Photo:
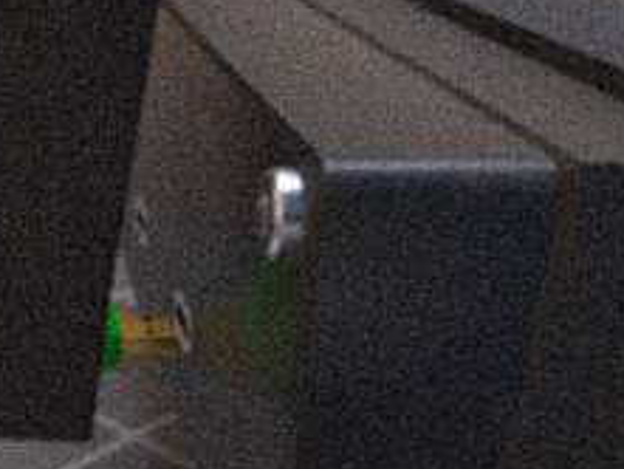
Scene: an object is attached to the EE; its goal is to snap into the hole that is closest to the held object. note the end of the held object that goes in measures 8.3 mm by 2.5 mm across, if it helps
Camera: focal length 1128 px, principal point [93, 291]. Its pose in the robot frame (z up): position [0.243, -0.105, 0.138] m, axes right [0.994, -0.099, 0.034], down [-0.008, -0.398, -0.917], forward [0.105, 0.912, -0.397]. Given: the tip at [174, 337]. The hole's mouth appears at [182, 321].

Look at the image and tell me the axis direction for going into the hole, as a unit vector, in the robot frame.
[1.00, 0.00, 0.00]
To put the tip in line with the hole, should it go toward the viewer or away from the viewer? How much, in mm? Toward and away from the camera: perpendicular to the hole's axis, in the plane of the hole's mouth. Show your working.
Tip at [174, 337], hole at [182, 321]
Gap along the axis ≈ 1.3 mm
Pushed straight in, it lands at [185, 336]
Its miss has a component of 3.2 px toward the viewer
Scale that way ≈ 1.58 px/mm
Offset = 3.2 / 1.58 = 2.0 mm
Answer: 2.0 mm away
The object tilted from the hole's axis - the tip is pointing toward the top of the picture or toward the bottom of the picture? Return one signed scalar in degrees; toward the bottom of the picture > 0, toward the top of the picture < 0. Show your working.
Tip at [174, 337]
10 mm back along its center line: [89, 332]
If it were straight, that would be at [89, 338]
The difference has a component of 5.8 px toward the top of the picture
At about 8.72 px/mm, that's 5.8 / 8.72 = 0.7 mm
Its tail end leans asin(0.7 / 10) = 4° that way, so its tip points toward the bottom of the picture
Answer: 4
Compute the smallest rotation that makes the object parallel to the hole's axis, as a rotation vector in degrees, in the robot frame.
[0, -4, 0]
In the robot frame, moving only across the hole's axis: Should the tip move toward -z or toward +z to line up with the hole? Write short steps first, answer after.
Move toward the bottom of the picture ≈ -1.8 mm, along [0.00, -0.43, -0.90]
Move away from the viewer ≈ 2.0 mm, along [0.00, 0.90, -0.43]
z: -1.8 × -0.9 + 2.0 × -0.43 = 0.8 mm
Answer: +z
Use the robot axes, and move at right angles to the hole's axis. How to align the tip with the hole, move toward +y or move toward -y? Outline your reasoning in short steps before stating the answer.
Move toward the bottom of the picture ≈ -1.8 mm, along [0.00, -0.43, -0.90]
Move away from the viewer ≈ 2.0 mm, along [0.00, 0.90, -0.43]
y: -1.8 × -0.43 + 2.0 × 0.9 = 2.6 mm
Answer: +y
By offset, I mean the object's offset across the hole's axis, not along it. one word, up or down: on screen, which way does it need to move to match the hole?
up
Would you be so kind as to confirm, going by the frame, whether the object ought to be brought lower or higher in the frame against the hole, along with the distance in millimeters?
Higher, 1.8 mm
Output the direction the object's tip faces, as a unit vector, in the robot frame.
[1.00, -0.01, -0.07]
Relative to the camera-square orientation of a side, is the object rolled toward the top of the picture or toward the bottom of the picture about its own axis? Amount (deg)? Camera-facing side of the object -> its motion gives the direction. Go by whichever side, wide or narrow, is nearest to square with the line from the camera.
24 degrees down
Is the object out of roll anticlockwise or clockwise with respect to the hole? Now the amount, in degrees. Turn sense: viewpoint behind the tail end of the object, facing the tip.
2 degrees anticlockwise
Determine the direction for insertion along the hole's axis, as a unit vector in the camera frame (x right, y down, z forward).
[0.99, -0.01, 0.10]
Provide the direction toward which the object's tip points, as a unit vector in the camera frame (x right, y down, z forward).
[0.99, 0.06, 0.12]
